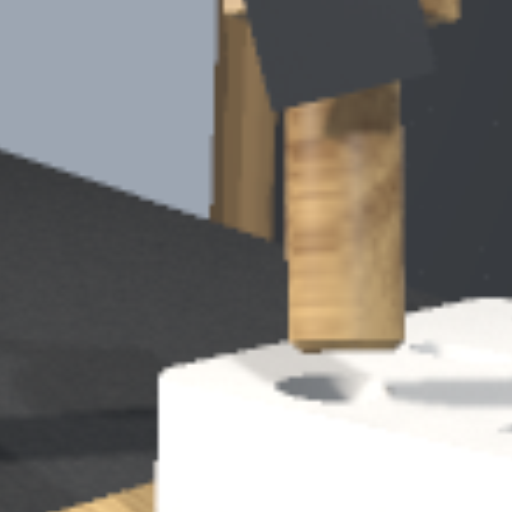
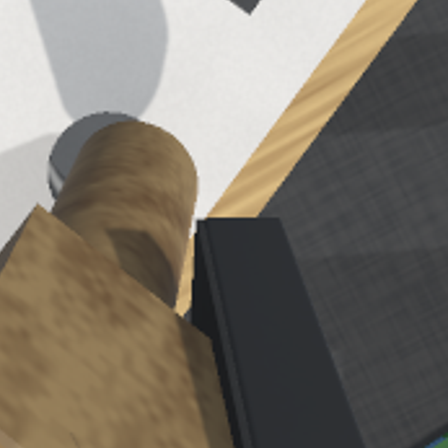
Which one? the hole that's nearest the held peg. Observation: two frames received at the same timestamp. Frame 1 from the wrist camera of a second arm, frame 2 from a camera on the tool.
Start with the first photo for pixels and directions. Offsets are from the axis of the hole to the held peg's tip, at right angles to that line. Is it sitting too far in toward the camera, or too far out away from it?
Too far in toward the camera
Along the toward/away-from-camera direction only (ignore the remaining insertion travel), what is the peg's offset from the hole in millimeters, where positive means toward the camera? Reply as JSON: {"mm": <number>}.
{"mm": 3.4}
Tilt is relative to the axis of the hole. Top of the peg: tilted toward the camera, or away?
Away
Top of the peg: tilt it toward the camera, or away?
Toward
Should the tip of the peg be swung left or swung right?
It should be swung left.
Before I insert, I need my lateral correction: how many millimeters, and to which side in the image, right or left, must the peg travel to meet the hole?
1.6 mm, left
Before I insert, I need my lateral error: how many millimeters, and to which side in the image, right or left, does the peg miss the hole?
1.6 mm, right
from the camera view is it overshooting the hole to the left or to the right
to the right
